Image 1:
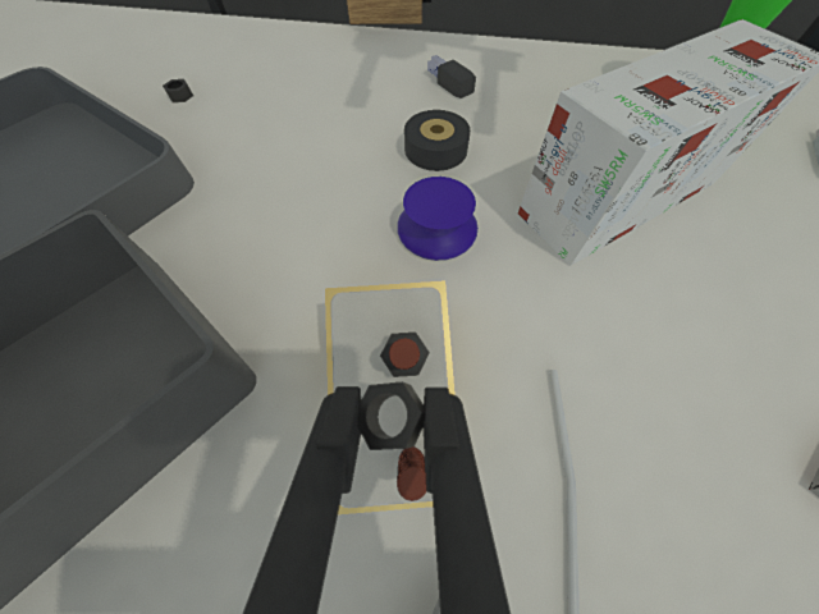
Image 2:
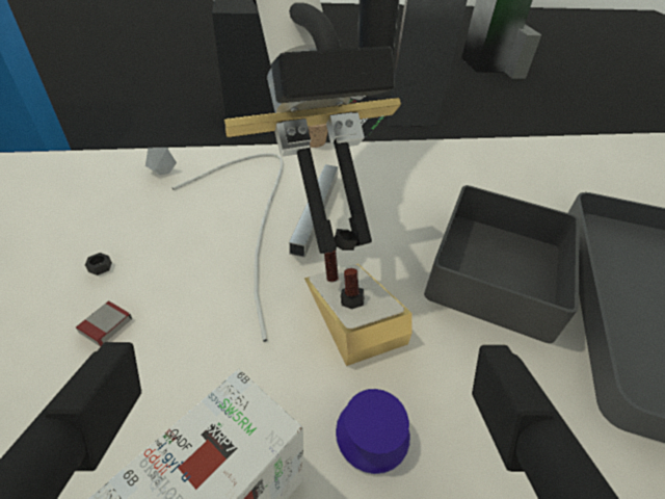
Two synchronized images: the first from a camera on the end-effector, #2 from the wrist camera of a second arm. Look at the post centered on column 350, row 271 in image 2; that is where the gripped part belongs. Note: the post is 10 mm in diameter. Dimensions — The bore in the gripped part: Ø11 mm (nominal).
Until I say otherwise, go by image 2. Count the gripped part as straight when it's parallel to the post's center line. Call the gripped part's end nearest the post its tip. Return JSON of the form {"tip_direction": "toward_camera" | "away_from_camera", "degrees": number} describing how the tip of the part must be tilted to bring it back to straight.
{"tip_direction": "toward_camera", "degrees": 4}
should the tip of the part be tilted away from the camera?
no
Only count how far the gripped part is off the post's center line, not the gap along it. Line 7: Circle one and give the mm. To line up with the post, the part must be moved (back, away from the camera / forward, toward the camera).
Forward, toward the camera, 17 mm
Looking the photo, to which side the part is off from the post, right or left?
Left
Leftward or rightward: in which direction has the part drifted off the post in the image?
Leftward
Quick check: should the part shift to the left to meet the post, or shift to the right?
It should shift to the right.
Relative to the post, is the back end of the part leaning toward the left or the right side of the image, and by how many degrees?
Toward the right side, 19 degrees
